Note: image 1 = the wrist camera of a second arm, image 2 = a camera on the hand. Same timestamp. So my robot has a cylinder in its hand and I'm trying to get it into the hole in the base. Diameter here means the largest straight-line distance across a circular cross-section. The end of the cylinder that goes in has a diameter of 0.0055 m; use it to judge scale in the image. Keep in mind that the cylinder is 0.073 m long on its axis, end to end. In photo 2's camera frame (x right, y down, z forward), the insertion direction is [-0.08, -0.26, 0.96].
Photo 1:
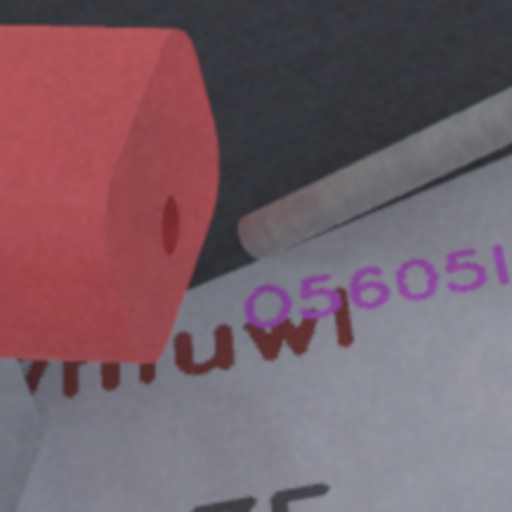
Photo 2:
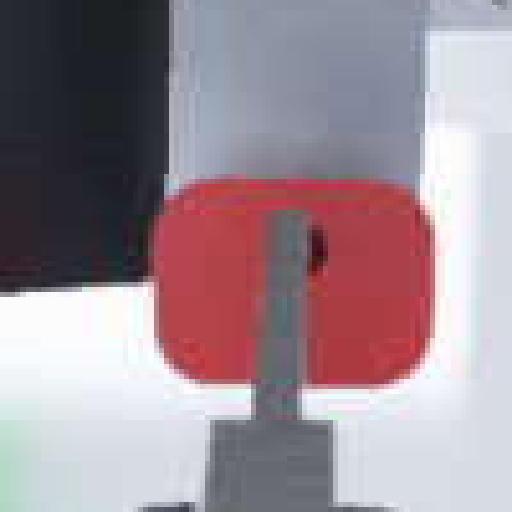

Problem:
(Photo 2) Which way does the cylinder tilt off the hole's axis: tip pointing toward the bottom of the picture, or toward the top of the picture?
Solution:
up

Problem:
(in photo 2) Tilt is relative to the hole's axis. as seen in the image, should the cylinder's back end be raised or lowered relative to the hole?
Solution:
it should be raised.

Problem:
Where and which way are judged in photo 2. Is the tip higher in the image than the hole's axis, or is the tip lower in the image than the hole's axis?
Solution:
higher

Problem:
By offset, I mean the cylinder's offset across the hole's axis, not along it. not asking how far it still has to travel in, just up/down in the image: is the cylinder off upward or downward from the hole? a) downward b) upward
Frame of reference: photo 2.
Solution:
b

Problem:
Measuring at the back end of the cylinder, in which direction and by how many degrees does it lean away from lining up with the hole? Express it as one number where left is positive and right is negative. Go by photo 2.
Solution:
+2°
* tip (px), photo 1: (254,237)
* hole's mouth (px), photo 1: (172,225)
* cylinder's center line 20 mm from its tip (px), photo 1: (385,175)
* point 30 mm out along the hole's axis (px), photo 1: (425,233)
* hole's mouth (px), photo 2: (300,249)
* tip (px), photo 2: (287,226)
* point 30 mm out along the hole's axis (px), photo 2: (302,261)
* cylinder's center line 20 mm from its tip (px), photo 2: (281,321)
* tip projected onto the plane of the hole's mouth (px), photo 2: (287,225)
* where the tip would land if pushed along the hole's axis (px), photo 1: (182,235)

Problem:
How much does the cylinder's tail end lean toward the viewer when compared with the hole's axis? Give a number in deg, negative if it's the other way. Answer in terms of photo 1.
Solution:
22
